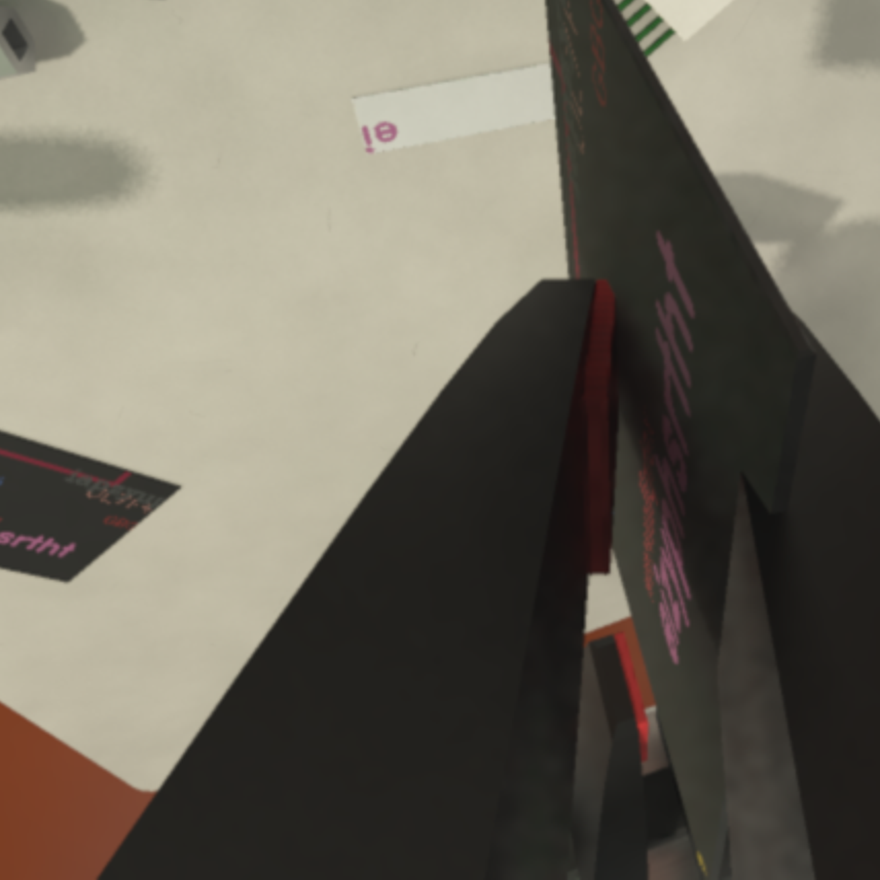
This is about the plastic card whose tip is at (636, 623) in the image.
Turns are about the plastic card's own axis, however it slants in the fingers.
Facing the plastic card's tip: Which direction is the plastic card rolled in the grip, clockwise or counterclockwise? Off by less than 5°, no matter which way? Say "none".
Clockwise
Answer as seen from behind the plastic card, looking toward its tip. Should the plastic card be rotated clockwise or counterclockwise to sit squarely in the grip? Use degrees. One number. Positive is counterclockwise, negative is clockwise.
-17
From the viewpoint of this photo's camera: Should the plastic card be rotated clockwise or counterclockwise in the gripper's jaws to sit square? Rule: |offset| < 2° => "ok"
Clockwise
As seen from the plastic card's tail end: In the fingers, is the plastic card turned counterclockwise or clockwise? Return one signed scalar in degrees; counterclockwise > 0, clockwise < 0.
17
